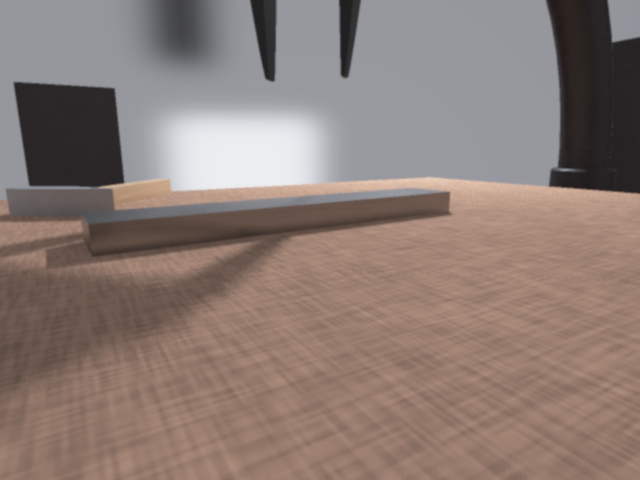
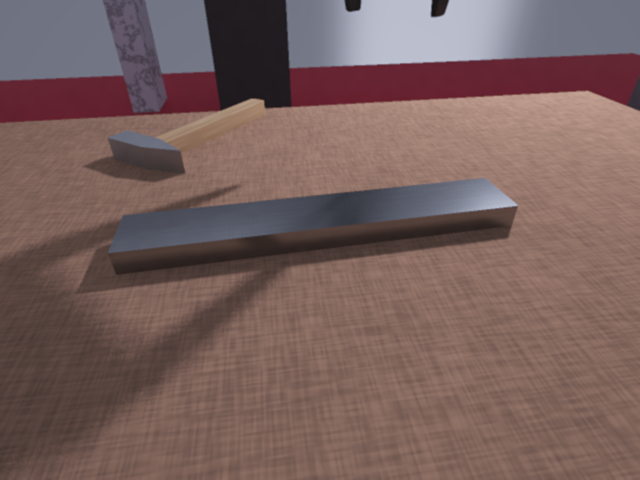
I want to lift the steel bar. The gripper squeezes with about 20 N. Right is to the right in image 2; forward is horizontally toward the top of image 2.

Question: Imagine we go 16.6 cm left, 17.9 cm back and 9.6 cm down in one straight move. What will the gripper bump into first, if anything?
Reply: Nothing
